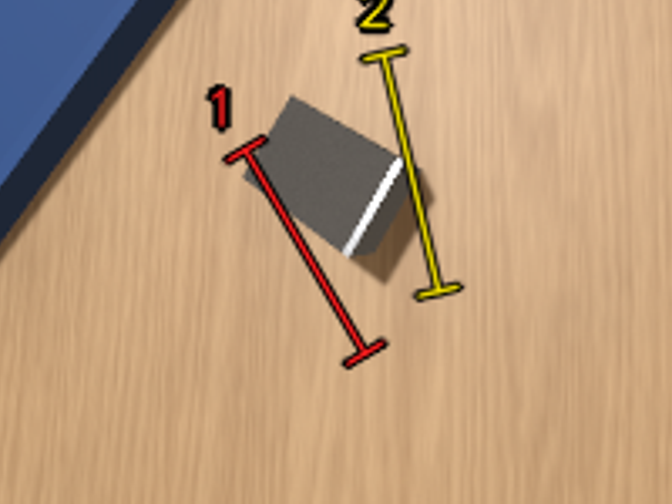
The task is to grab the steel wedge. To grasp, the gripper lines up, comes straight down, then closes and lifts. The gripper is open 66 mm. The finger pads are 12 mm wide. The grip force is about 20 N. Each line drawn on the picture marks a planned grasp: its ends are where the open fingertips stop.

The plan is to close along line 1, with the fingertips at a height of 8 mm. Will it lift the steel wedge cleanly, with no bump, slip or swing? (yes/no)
no
